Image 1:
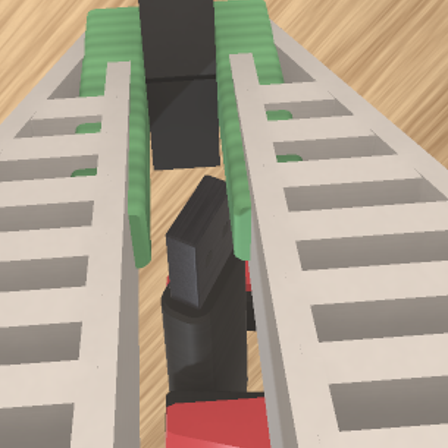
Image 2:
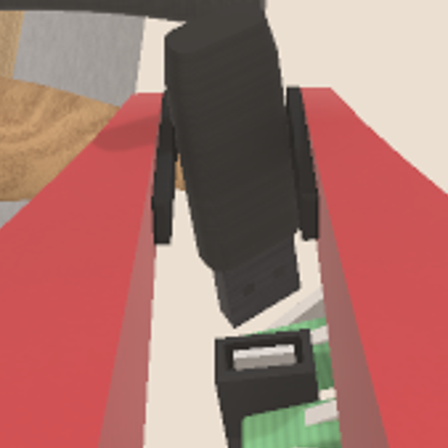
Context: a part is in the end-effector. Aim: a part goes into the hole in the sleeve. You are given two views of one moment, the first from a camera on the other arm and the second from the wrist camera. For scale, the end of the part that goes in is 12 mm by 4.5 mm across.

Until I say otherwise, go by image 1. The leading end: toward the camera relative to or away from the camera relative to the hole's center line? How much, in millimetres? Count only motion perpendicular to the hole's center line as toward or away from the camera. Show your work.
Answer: Image 1: leading end at (200, 207), hole at (184, 127)
Image 2: leading end at (261, 299), hole at (263, 352)
Let g be the gap along the axis, d the offset away from image 1's camera, and s the offset to the right in image 1
s ≈ 1.5 mm
In image 1 it looks 10.4 mm out along the axis: 0.76 g - 0.64 d + 0.01 s = 10.4
In image 2 it looks 1.0 mm across the axis (right is positive): -0.99 d - 0.1 s = 1.0
Solving: g = 12.7 mm, d = -1.2 mm
Answer: 1.2 mm toward
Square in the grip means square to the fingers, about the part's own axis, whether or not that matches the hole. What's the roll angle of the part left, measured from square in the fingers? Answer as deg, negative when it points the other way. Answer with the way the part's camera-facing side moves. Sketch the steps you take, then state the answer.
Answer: Across its leading end, its midline runs from (185, 202) to (215, 212)
Square in the fingers, that would run from (183, 208) to (217, 206)
So it's rolled about 29° left
Answer: 29
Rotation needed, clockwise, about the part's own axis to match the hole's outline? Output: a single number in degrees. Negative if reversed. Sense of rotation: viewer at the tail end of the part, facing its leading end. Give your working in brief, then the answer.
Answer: Across its leading end, its midline runs from (185, 202) to (215, 212)
Matched to the hole, that would run from (183, 208) to (217, 206)
So it's rolled about 30° counterclockwise
Answer: 30
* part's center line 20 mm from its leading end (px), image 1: (206, 309)
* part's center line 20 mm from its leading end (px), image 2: (243, 194)
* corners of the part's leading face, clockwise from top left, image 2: (219, 310), (285, 270), (302, 289), (234, 330)
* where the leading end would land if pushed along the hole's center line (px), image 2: (271, 360)
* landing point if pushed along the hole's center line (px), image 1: (196, 133)
